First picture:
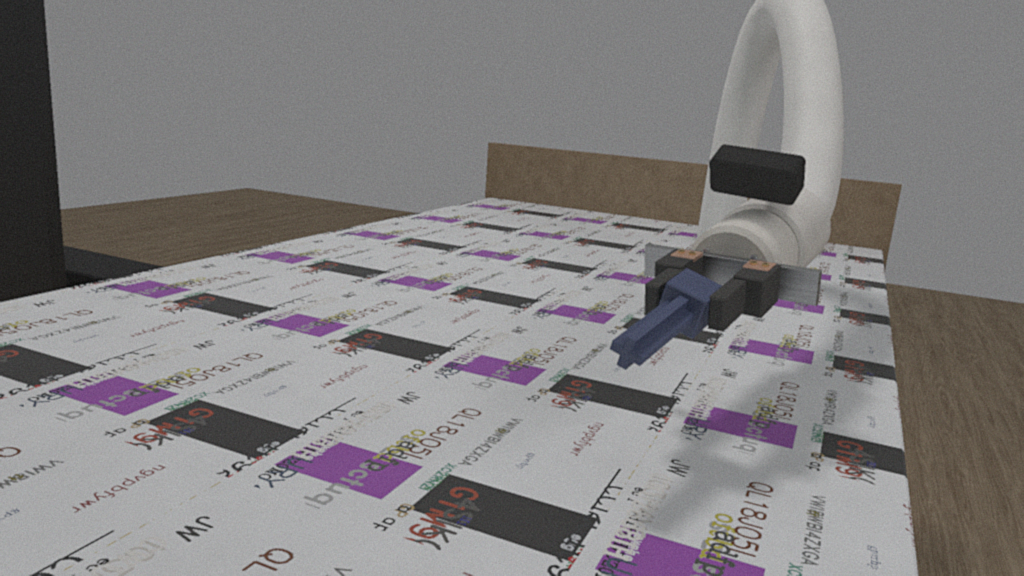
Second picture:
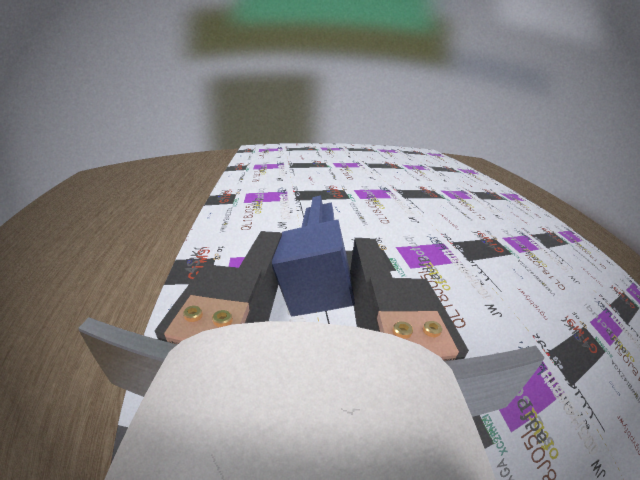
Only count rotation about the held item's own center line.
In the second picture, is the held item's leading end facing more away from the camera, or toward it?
away
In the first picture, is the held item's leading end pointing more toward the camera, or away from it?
toward
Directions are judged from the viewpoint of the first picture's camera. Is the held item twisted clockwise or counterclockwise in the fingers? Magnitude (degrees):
clockwise, 17°
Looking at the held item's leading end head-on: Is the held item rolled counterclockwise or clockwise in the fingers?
clockwise
